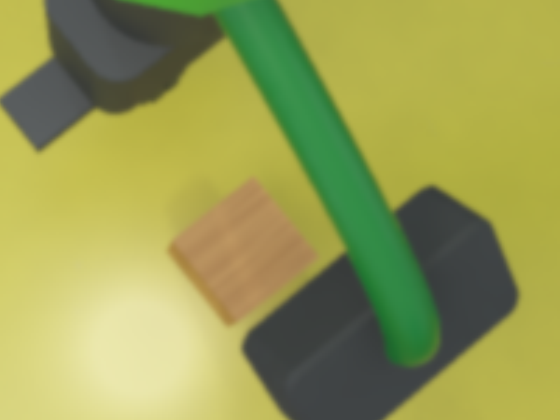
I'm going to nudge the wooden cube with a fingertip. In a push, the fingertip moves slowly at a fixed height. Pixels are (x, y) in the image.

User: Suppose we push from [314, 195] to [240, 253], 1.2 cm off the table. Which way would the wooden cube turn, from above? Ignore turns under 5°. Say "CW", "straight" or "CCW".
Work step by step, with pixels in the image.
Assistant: In the image, it goes mostly left.
The center of mass is at [239, 254].
The push's line passes through the center of mass.
Pushing left, through the center of mass, slides it with almost no turn.
Answer: straight
